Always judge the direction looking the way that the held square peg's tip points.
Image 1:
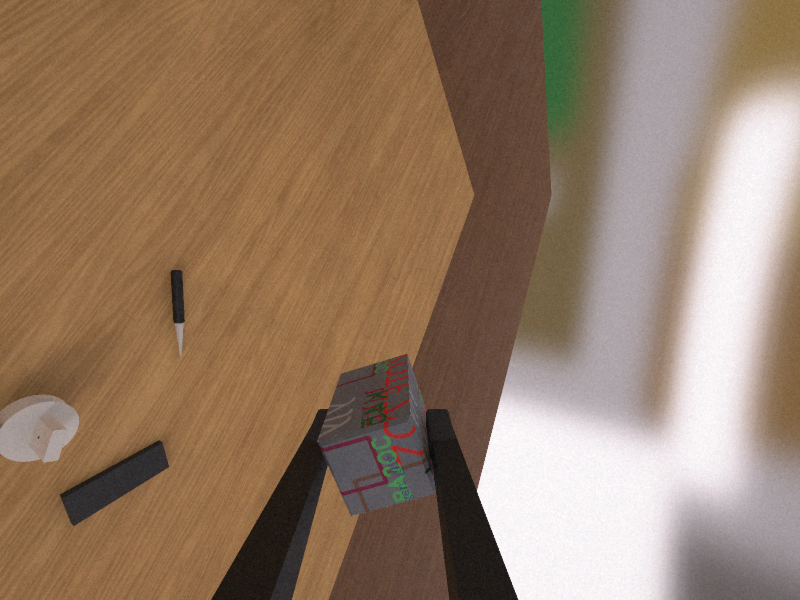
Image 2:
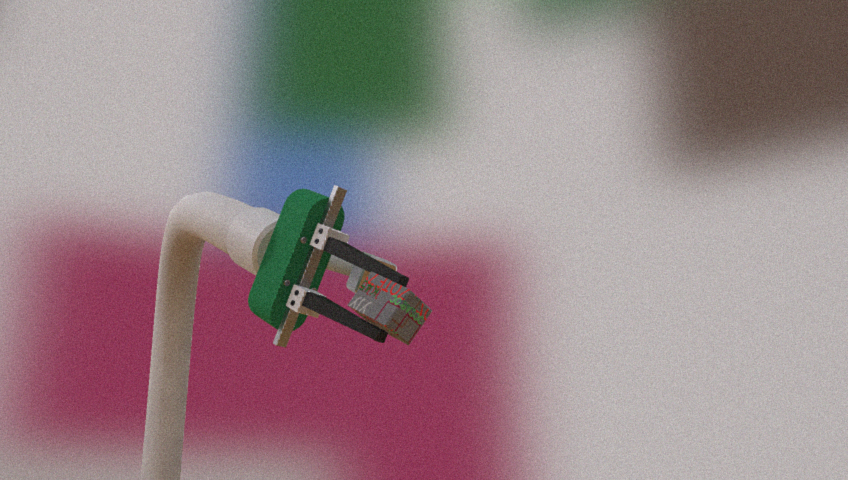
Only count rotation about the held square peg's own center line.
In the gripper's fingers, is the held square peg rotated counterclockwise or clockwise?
counterclockwise
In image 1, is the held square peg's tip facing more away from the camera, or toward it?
away
